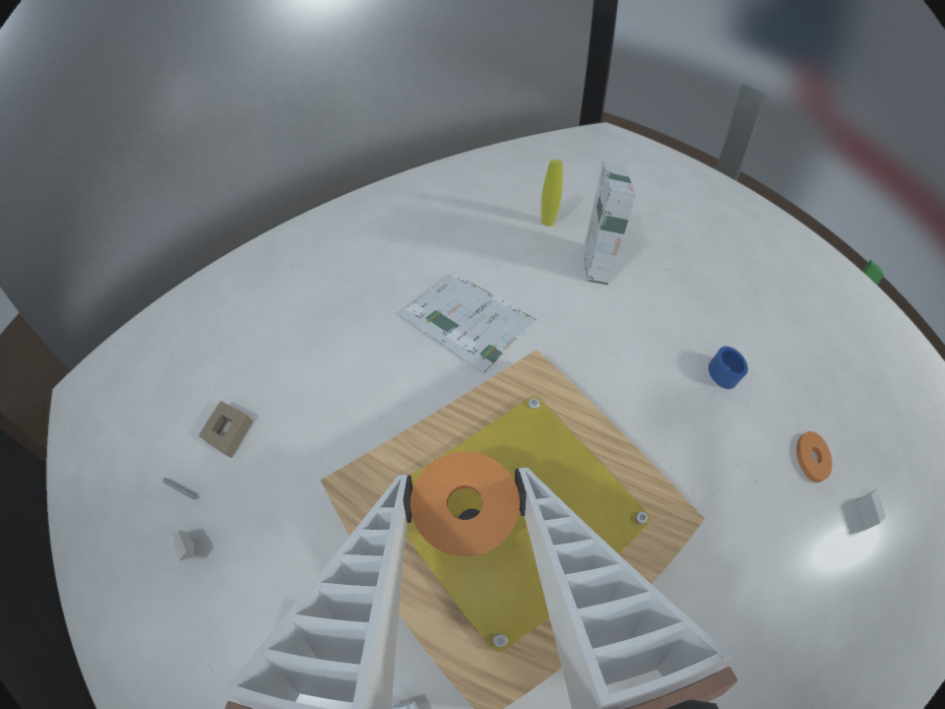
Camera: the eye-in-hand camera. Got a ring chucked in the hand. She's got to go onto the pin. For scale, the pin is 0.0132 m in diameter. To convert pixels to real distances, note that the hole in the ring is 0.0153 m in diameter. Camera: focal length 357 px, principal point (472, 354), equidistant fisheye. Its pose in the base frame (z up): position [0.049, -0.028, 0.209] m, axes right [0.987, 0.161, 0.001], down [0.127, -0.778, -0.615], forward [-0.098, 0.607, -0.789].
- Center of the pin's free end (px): (472, 522)
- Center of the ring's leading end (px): (465, 504)
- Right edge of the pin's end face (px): (486, 522)
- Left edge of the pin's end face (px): (457, 522)
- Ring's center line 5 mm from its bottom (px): (464, 502)
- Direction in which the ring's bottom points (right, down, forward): [0.00, 0.57, 0.82]
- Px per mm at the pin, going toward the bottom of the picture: 2.1
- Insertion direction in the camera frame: [0.00, 0.61, 0.79]
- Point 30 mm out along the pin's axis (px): (472, 507)
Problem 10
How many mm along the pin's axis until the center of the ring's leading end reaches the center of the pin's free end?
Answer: Unclear when looking along the axis: probably 3 to 20 mm. A look from the side would help.
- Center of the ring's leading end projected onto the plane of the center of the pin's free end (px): (465, 508)
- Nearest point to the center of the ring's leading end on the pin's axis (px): (472, 518)
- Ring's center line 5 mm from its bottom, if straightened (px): (464, 502)
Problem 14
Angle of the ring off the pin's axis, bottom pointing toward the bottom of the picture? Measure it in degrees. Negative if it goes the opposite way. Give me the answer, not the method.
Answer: -3
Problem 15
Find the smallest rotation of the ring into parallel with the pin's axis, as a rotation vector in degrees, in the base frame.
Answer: [-3, -1, 0]
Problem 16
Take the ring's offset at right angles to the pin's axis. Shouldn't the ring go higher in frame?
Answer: No
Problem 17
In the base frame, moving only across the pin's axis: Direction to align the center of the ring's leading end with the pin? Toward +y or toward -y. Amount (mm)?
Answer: -y, 5.8 mm
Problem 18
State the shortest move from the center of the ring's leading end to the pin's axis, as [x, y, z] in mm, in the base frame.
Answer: [4.0, -5.8, 0.0]
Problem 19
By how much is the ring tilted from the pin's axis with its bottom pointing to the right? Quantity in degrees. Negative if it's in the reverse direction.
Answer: 0
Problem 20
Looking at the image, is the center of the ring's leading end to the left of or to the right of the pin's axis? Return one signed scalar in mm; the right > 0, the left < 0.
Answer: -3.0
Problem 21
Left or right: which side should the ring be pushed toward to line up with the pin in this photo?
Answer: right
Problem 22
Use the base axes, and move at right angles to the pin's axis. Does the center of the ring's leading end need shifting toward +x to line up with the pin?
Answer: Yes
